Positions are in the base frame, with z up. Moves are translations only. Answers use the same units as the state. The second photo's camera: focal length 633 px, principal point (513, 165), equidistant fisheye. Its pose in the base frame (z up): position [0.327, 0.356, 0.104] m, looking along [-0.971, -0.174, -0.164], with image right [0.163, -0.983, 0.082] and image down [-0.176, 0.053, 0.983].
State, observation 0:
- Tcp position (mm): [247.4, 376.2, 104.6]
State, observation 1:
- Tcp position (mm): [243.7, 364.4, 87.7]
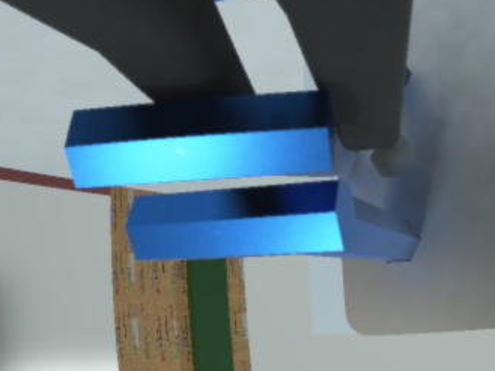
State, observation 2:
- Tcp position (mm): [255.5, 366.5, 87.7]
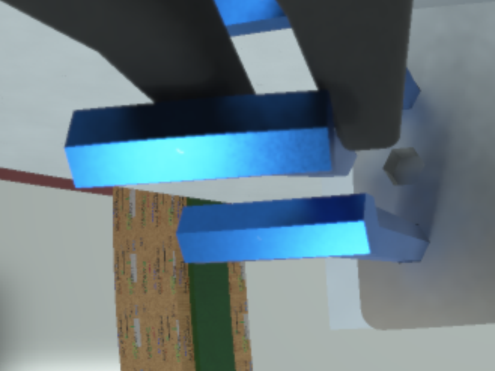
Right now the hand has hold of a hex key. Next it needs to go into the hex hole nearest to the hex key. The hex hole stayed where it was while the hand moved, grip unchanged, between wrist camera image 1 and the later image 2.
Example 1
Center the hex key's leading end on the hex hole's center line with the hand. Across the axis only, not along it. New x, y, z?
[257.4, 355.9, 88.1]

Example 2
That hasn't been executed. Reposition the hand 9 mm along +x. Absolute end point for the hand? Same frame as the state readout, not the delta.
[264.5, 366.5, 87.7]

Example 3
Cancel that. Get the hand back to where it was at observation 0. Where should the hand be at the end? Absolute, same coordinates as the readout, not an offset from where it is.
[247.4, 376.2, 104.6]
